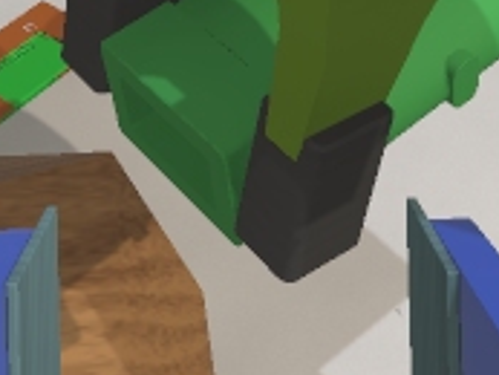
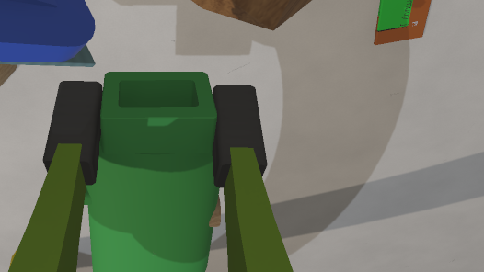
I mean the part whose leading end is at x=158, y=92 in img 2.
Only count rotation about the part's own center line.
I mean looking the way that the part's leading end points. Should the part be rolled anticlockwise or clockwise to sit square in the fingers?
Anticlockwise
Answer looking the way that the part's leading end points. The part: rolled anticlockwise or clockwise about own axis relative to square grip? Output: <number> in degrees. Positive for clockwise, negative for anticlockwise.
4
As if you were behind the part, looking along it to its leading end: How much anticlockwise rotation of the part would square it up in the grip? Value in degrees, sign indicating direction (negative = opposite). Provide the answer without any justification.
4
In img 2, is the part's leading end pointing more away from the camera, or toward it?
Toward
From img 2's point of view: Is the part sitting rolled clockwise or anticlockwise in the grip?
Anticlockwise
